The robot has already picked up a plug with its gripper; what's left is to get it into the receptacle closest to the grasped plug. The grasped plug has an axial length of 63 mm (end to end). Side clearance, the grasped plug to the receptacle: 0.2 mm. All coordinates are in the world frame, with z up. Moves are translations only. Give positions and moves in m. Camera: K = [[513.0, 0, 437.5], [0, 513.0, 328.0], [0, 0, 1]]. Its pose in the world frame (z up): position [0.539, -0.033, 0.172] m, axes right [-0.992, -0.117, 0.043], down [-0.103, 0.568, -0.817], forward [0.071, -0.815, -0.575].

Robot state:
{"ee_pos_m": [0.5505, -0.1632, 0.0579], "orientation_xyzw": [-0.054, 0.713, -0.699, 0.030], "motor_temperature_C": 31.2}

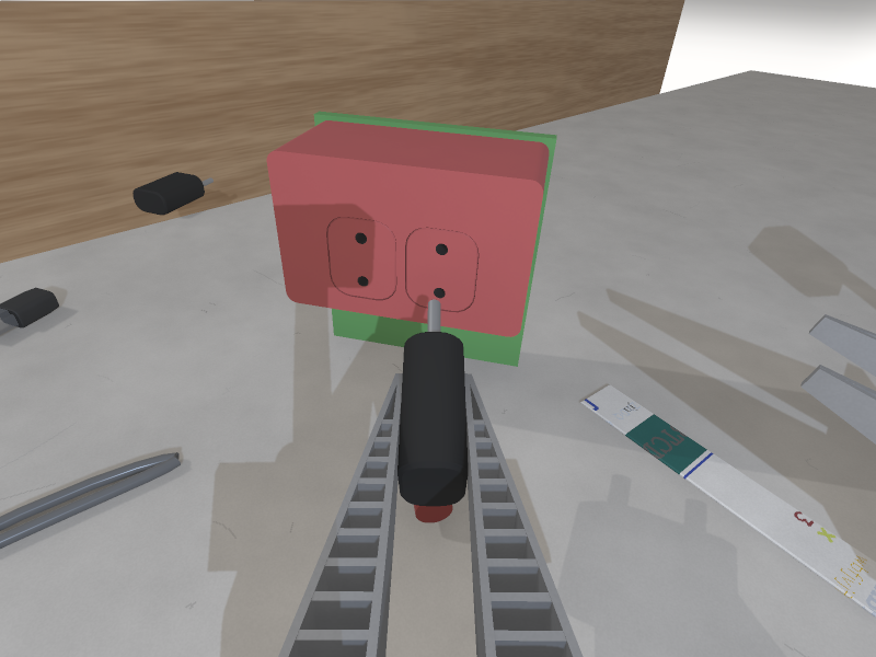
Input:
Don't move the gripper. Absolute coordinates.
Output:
[0.5505, -0.1632, 0.0579]
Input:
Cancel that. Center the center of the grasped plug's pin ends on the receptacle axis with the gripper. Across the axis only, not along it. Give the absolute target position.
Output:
[0.5525, -0.1634, 0.0678]
